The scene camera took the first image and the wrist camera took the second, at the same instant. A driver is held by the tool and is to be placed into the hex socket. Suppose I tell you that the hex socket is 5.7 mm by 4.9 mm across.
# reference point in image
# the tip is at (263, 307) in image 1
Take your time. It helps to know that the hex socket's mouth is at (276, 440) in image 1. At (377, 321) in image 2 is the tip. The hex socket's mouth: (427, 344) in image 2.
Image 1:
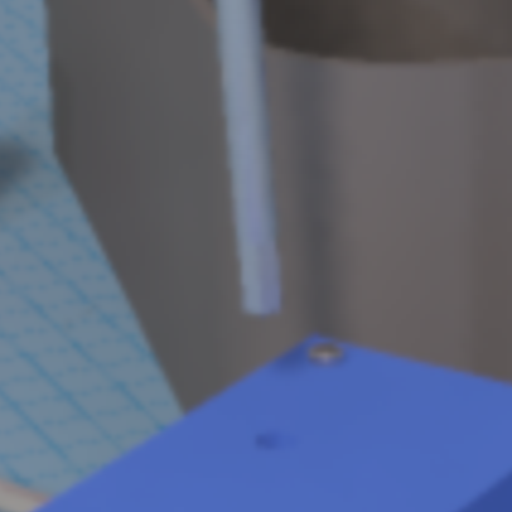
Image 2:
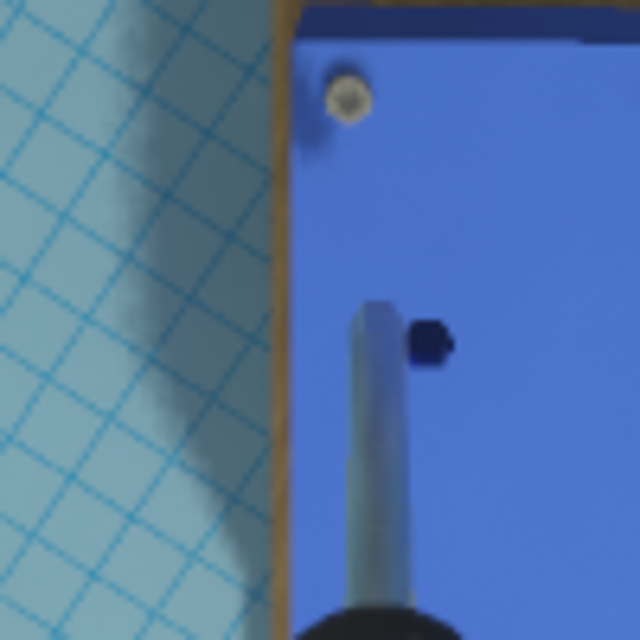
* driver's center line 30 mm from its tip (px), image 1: (244, 81)
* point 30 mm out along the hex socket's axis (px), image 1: (270, 210)
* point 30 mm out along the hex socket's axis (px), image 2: (431, 421)
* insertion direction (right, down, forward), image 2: [0.01, -0.24, 0.97]
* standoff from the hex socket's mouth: 15 mm
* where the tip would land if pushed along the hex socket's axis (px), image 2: (378, 289)
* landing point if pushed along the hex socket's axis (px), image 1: (266, 416)

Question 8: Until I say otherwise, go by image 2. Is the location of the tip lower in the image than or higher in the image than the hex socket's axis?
higher

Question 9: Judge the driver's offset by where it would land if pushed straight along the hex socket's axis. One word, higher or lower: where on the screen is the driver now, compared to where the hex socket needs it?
higher

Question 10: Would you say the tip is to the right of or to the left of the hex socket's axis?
left

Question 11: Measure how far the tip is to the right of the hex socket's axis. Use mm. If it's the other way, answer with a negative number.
-5

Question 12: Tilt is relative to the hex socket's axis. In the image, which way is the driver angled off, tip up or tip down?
Tip up

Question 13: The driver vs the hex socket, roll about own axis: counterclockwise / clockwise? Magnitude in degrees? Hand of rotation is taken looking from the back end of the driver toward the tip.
Can't tell exactly from this view: somewhere between 6 deg clockwise and 24 deg counterclockwise. I'd look again from closer, or from another side.

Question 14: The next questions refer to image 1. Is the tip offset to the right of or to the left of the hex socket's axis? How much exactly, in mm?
left, 1 mm

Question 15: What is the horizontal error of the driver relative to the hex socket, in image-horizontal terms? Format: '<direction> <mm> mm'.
left 1 mm

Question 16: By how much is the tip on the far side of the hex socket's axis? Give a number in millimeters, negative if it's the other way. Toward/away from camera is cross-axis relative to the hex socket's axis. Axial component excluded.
7

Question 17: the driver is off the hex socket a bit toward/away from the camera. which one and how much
away, 7 mm
